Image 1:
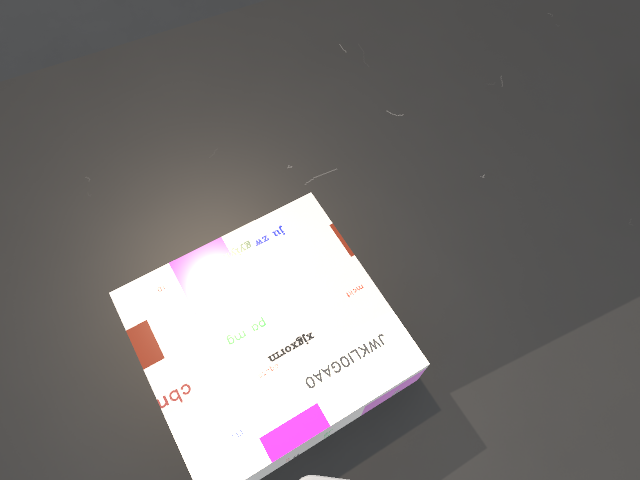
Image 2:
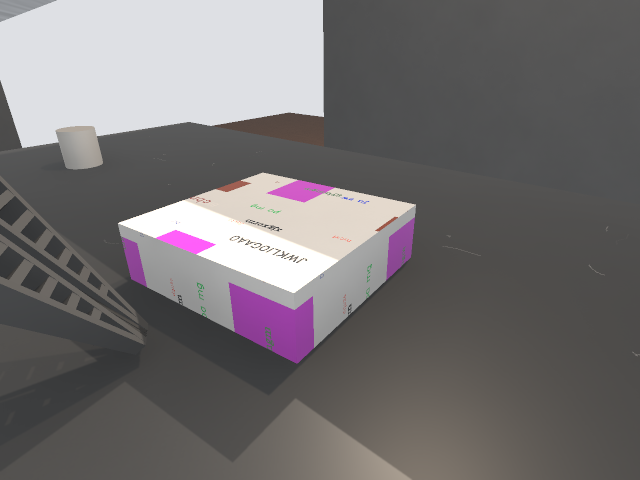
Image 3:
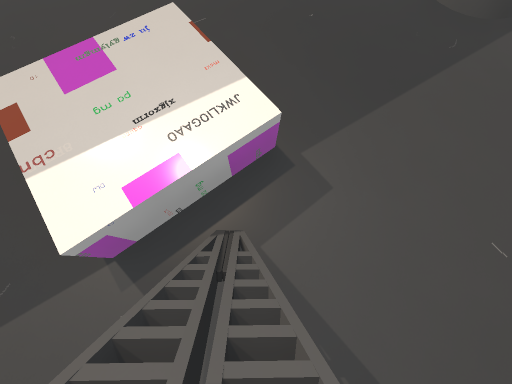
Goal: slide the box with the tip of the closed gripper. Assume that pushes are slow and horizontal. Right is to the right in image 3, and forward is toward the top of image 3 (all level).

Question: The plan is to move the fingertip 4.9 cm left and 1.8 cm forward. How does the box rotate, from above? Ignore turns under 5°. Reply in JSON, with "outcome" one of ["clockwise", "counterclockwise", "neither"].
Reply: {"outcome": "clockwise"}

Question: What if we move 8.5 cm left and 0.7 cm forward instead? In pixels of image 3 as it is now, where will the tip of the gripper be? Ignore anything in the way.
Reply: [43, 218]

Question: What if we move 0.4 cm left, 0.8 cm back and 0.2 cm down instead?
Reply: [221, 253]

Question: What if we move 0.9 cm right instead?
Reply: [249, 234]

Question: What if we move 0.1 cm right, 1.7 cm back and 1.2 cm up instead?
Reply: [227, 277]
